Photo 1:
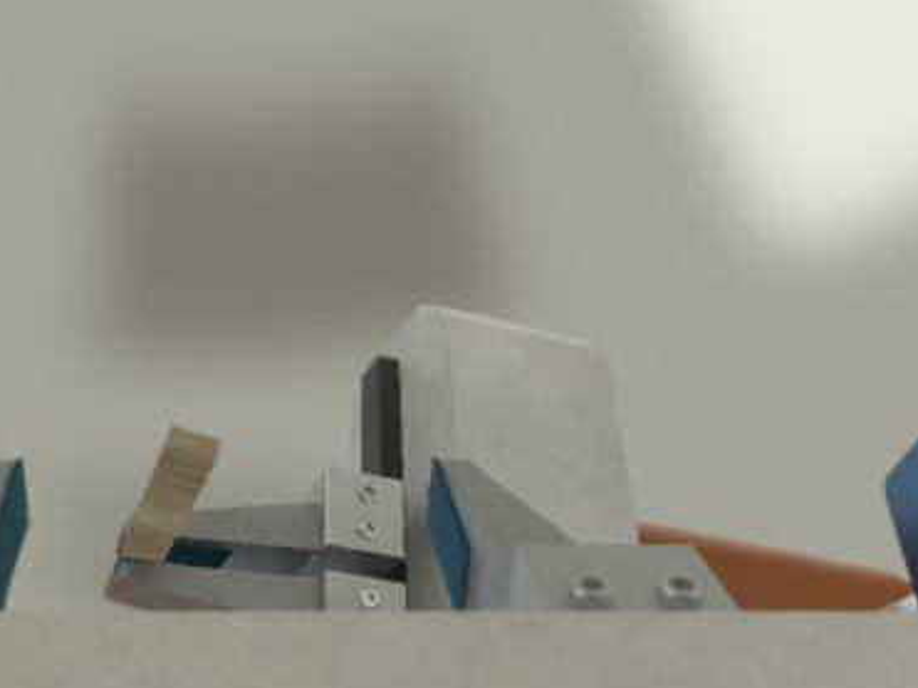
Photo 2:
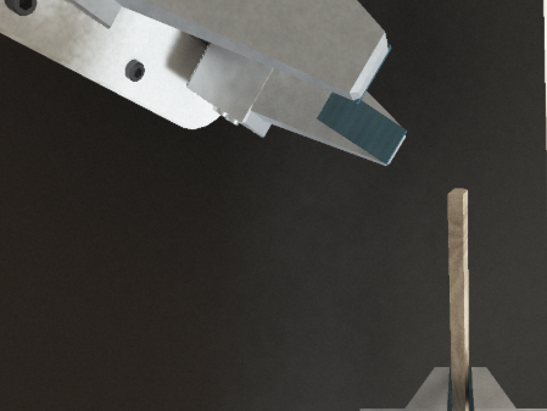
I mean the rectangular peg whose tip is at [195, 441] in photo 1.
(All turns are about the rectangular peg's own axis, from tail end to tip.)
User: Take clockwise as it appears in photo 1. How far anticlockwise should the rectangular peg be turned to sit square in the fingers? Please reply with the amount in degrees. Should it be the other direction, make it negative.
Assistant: 8

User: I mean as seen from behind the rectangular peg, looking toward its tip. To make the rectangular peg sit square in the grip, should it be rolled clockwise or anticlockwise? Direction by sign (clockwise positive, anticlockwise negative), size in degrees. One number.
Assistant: 8
